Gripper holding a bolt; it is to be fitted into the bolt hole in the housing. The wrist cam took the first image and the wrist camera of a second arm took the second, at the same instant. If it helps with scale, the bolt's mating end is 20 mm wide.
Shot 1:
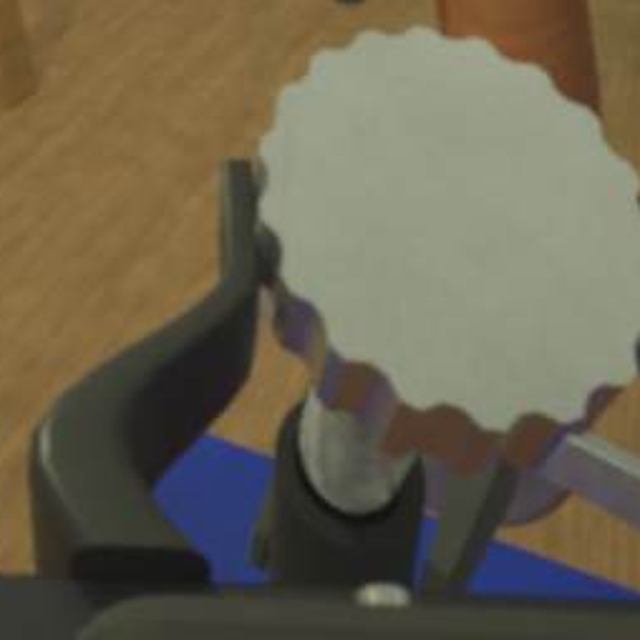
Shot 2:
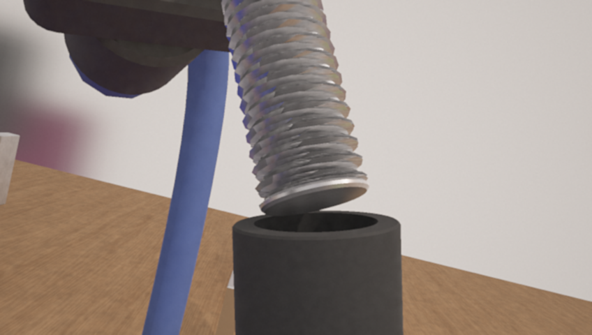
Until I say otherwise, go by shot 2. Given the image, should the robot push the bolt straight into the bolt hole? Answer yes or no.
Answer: No. Swing the bolt's back end 11.0° right and 17.0° to the near side, pivoting on its leading end. Then slide it straight in.
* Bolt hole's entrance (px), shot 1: (349, 462)
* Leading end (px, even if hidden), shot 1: (350, 448)
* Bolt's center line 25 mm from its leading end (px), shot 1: (368, 403)
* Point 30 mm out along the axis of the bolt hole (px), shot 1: (360, 344)
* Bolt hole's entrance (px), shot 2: (315, 221)
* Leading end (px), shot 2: (315, 202)
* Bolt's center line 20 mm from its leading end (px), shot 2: (292, 98)
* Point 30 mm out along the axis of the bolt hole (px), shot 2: (310, 47)
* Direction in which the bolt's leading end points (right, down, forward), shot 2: [0.20, 0.94, -0.28]
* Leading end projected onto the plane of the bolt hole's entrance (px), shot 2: (316, 221)
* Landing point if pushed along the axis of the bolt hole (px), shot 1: (349, 461)
